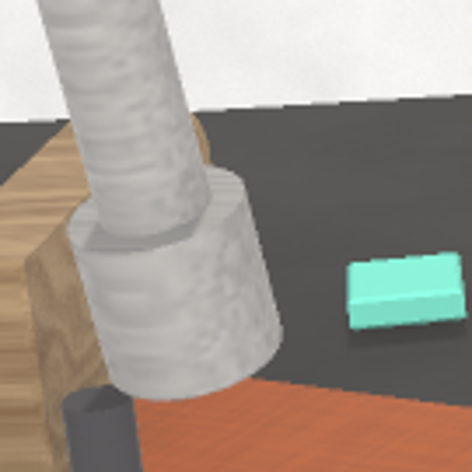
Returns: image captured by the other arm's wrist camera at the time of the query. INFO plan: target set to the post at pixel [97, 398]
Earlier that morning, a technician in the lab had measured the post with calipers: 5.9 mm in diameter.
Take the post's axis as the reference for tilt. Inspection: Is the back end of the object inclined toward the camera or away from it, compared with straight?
The back end is inclined 8° toward the camera.
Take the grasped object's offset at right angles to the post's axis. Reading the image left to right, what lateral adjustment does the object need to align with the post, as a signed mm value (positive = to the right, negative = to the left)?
-8.5 mm
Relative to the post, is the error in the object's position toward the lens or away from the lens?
Away from the lens
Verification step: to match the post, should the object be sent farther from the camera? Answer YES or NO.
NO
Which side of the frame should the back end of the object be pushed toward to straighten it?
Right
